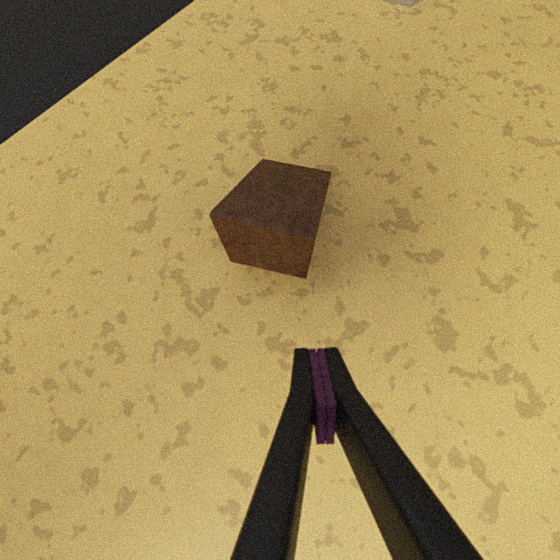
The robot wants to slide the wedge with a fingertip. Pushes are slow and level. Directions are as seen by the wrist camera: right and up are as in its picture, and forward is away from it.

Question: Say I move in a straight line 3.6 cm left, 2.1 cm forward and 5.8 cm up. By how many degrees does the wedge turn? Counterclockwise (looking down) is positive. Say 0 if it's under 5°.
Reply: -22

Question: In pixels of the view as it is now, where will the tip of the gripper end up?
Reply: [220, 207]
